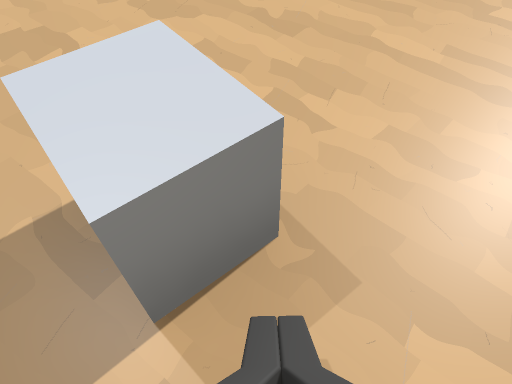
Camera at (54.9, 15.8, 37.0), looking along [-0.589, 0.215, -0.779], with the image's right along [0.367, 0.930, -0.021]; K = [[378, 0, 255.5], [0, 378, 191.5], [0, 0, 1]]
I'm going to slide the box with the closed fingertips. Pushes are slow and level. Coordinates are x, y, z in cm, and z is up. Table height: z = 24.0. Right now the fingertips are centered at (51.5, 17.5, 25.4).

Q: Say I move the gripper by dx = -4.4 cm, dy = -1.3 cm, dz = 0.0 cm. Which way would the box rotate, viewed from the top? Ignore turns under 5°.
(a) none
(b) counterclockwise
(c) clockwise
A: a
